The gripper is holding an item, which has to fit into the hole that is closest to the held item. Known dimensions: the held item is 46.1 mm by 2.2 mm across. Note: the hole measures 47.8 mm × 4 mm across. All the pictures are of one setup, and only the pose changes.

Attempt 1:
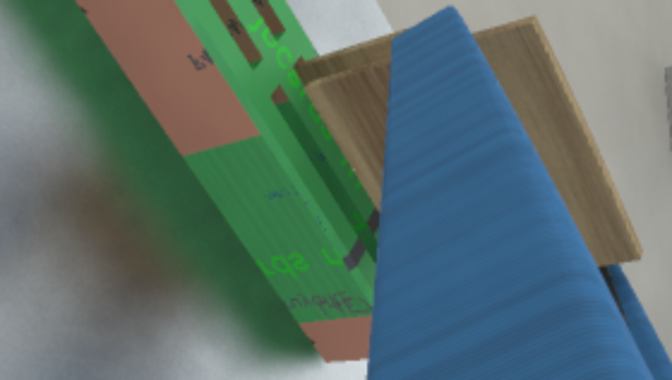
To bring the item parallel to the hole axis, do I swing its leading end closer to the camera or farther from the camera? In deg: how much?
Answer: 0°
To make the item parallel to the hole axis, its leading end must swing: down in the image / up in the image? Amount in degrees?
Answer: 0°
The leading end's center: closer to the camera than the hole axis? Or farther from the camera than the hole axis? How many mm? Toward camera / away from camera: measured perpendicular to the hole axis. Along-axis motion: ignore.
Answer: 0.0 mm
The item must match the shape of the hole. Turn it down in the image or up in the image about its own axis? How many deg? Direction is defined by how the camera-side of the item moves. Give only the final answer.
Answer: 0°
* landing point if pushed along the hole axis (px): (342, 197)

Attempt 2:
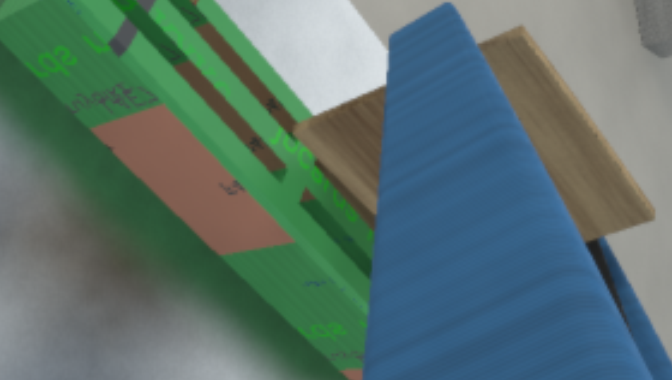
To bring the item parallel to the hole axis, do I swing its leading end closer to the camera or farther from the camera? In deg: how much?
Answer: farther, 2°
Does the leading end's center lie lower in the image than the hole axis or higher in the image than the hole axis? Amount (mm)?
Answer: higher, 10.9 mm
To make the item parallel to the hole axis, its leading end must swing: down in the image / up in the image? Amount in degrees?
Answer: up, 8°
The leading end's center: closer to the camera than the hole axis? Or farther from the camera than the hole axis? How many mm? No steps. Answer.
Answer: closer, 14.1 mm
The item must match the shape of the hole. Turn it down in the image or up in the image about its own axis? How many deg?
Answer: up, 2°
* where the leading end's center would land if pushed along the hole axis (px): (319, 221)

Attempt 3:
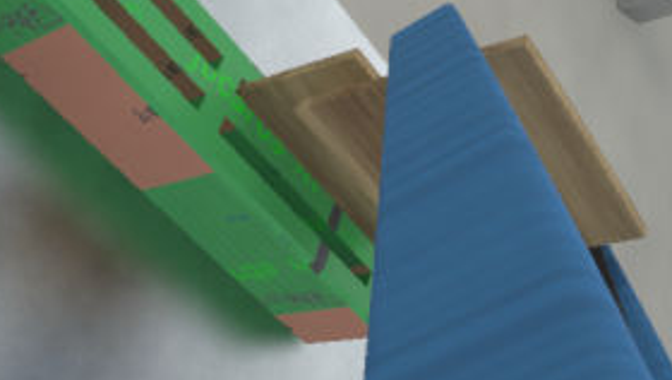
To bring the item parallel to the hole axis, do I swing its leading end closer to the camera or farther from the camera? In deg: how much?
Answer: 0°
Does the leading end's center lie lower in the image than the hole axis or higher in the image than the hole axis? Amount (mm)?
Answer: 0.0 mm
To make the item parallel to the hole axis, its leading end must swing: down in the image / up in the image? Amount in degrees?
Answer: 0°
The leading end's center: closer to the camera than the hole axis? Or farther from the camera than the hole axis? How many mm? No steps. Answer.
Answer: farther, 0.3 mm
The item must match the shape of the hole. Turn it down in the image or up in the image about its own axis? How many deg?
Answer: 0°
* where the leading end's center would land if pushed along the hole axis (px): (301, 207)

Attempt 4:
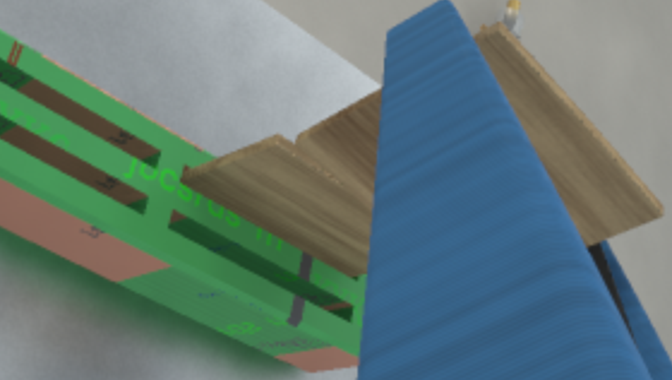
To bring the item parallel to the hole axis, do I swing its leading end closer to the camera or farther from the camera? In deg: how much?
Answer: farther, 4°
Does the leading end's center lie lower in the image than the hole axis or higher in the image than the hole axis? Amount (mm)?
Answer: higher, 3.4 mm
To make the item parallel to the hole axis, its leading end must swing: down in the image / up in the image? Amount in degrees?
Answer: up, 7°
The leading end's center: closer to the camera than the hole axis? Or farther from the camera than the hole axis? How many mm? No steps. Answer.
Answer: farther, 4.6 mm
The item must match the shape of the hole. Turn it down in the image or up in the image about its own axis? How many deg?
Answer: down, 12°
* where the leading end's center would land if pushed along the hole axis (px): (279, 248)

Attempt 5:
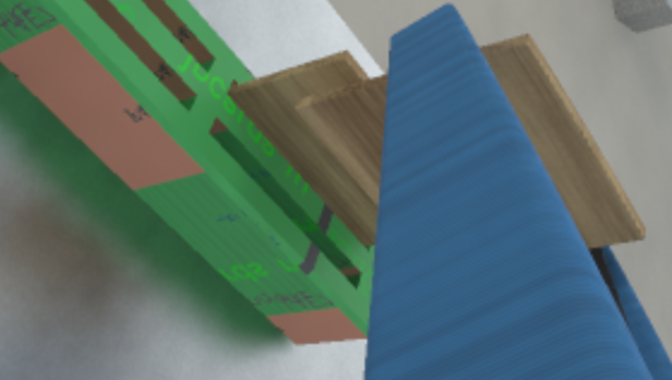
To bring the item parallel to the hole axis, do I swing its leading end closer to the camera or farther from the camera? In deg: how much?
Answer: 0°
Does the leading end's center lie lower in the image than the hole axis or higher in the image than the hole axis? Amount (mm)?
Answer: 0.0 mm
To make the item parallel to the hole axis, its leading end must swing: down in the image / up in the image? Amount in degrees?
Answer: 0°
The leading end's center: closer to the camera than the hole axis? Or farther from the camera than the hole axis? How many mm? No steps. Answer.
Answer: 0.0 mm
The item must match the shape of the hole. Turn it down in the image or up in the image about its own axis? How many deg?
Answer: 0°
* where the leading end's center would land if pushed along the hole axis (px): (291, 208)
